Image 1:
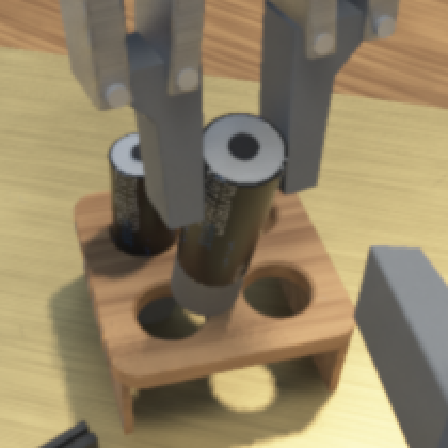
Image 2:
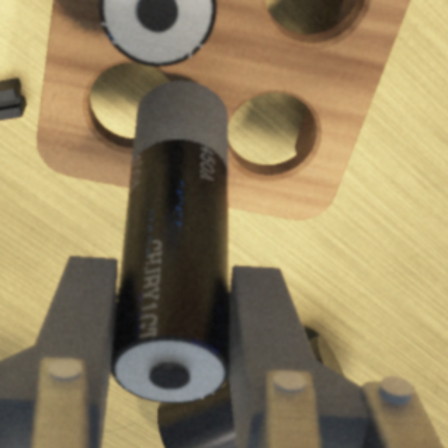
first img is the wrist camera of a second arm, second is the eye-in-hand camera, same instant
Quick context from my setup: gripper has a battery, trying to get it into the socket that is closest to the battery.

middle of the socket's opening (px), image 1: (170, 309)
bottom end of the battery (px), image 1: (204, 285)
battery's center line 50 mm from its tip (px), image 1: (230, 195)
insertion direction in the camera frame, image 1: [0.03, 0.65, 0.76]
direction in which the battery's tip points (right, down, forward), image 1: [-0.05, 0.46, 0.89]
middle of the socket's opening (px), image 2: (133, 108)
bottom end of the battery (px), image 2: (182, 118)
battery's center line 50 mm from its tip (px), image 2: (174, 285)
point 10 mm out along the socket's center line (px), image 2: (130, 127)
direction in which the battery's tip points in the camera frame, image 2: [0.04, -0.78, 0.63]
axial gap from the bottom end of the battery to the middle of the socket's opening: 5.3 mm
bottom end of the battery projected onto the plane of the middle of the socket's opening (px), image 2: (182, 108)
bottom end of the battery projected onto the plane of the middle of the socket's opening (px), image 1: (204, 296)
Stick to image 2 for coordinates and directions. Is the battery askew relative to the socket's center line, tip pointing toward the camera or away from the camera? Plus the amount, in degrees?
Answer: toward, 14°
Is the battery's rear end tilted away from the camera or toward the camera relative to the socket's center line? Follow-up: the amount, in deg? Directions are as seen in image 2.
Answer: away, 14°
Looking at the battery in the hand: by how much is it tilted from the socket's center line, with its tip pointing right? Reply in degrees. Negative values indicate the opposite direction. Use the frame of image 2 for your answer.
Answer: 0
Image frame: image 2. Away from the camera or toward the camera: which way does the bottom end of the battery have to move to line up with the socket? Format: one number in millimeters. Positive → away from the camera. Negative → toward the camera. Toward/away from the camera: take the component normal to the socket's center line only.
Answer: +0.9
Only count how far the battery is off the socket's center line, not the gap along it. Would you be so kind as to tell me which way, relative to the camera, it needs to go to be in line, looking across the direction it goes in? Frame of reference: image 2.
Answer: Away from the camera
